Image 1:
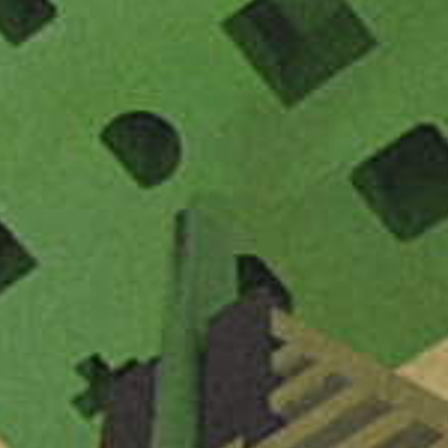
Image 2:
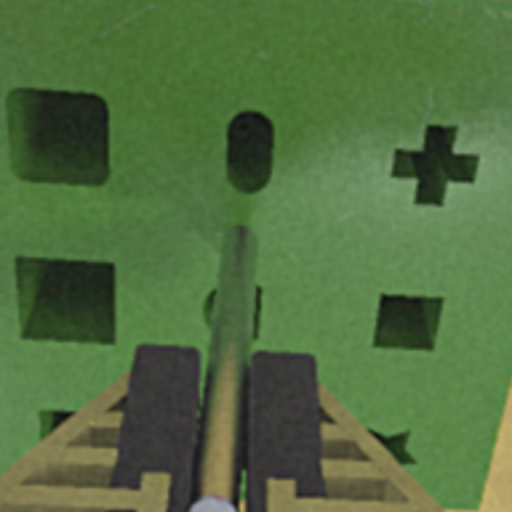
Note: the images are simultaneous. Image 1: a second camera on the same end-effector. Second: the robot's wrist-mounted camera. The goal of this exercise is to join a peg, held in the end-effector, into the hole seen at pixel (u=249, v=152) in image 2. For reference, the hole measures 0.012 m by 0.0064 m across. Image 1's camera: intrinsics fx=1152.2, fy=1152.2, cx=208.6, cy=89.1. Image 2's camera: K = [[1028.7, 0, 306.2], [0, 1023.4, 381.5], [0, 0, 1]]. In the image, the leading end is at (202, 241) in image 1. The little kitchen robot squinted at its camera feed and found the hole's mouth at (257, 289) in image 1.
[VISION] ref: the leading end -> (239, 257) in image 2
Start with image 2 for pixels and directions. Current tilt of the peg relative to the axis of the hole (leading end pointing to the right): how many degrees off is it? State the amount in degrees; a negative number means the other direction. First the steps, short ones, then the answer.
Leading end at (239, 257)
30 mm back along its center line: (226, 391)
If it were straight, that would be at (234, 384)
The difference has a component of 7.3 px to the left
At about 8.89 px/mm, that's 7.3 / 8.89 = 0.8 mm
Its tail end leans asin(0.8 / 30) = 2° that way, so its leading end points to the right
Final answer: 2
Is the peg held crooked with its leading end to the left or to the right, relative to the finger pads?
right
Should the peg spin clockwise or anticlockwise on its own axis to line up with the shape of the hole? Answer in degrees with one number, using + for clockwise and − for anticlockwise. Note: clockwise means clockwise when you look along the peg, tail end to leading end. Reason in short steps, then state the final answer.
Across its leading end, its midline runs from (221, 256) to (257, 259)
Matched to the hole, that would run from (221, 256) to (257, 259)
So it's rolled about 0°
Final answer: 0
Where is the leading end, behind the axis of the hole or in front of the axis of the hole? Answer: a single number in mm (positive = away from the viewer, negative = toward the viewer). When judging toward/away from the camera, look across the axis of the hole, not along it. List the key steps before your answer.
Image 2: leading end at (239, 257), hole at (249, 152)
Image 1: leading end at (202, 241), hole at (257, 289)
Let g be the gap along the axis, d the offset away from image 2's camera, and s the offset to the right in image 2
s ≈ -0.8 mm
In image 2 it looks 14.1 mm out along the axis: 0.38 g + 0.92 d + 0.01 s = 14.1
In image 1 it looks -6.4 mm out along the axis: 0.49 g - 0.72 d + 0.49 s = -6.4
Solving: g = 6.4 mm, d = 12.7 mm
Final answer: 12.7
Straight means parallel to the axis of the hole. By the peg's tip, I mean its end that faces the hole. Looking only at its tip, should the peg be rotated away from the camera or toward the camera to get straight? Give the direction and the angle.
Away from the camera, 2°
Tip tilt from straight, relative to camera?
2° toward the camera.
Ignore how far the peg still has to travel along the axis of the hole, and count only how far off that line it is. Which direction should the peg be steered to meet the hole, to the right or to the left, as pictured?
It should be steered to the right.
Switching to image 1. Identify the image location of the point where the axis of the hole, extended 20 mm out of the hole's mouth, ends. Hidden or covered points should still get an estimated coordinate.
(264, 374)
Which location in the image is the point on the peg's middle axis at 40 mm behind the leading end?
(200, 422)
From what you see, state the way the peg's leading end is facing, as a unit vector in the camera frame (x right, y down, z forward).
[0.00, -0.29, 0.96]
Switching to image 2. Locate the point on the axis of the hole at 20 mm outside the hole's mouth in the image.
(247, 218)
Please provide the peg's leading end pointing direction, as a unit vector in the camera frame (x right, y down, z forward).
[0.00, -0.60, 0.80]
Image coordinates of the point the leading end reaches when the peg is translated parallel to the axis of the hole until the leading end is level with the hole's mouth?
(240, 236)
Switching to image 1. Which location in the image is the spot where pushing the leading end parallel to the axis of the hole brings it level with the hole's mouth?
(203, 219)
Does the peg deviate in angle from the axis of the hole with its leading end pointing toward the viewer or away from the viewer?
away
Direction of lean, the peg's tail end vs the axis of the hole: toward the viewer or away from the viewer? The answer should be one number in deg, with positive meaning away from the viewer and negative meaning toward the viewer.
-3
